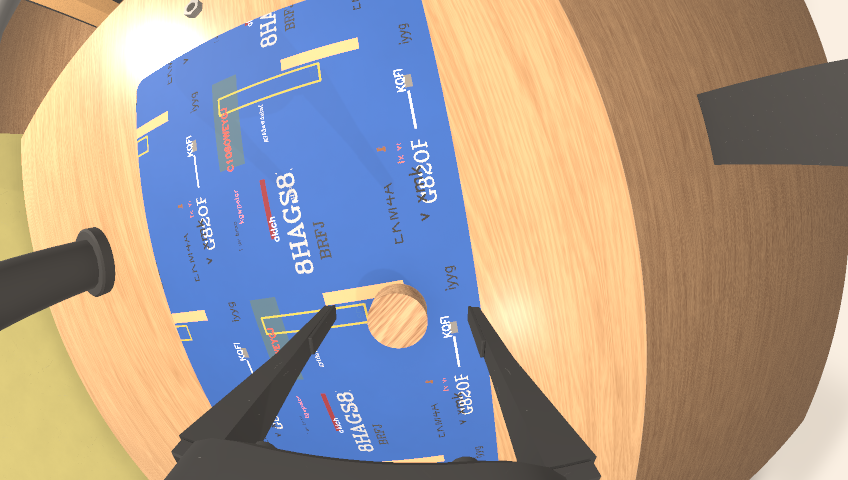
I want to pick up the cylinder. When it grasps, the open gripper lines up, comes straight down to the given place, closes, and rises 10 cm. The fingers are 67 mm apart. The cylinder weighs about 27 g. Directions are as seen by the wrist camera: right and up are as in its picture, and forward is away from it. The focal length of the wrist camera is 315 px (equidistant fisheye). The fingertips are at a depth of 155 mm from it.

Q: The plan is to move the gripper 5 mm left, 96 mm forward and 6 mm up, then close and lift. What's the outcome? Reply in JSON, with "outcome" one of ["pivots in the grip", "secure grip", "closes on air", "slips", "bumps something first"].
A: {"outcome": "closes on air"}

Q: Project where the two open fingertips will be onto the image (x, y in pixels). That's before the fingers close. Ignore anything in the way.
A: (362, 278) and (444, 278)

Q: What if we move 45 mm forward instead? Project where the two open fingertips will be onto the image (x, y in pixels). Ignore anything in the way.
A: (354, 296) and (458, 297)

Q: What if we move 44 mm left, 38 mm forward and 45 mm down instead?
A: (294, 360) and (390, 366)

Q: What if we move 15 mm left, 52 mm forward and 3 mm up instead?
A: (335, 289) and (434, 290)

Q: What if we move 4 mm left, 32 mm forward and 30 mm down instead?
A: (346, 345) and (453, 347)

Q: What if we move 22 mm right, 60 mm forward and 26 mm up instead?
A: (390, 256) and (487, 256)

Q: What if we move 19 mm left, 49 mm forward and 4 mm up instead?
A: (328, 288) and (428, 289)

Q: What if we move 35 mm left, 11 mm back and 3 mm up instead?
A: (266, 307) and (397, 313)

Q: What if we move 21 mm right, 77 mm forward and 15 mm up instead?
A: (391, 269) and (481, 269)
